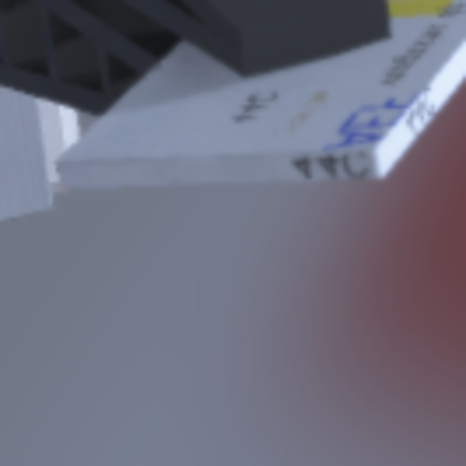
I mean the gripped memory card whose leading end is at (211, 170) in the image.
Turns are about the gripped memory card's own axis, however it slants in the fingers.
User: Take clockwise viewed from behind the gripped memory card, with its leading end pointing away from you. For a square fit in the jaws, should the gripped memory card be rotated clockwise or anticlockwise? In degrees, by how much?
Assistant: anticlockwise, 6 deg
